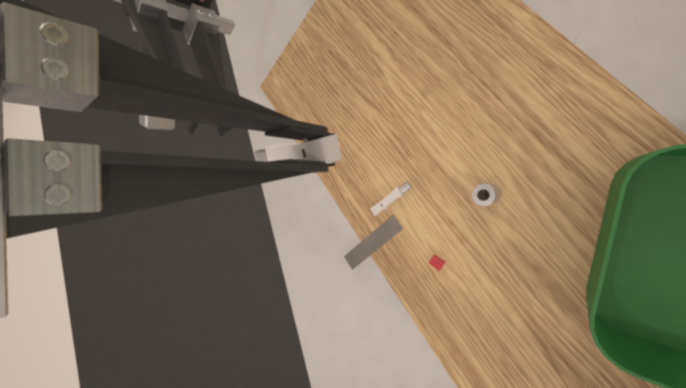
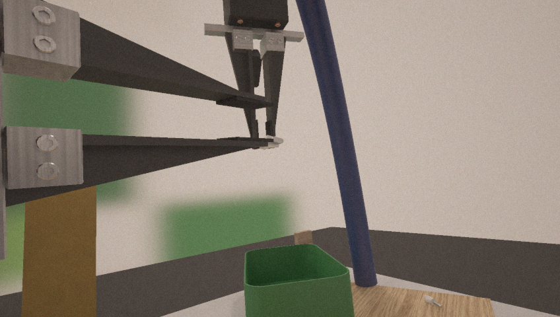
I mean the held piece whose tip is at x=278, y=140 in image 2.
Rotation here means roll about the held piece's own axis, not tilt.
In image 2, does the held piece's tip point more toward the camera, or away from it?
Toward
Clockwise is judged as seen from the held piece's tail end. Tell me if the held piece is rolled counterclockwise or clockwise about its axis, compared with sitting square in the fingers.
Counterclockwise
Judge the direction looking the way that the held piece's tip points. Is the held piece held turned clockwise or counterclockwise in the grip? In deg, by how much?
17.4° counterclockwise
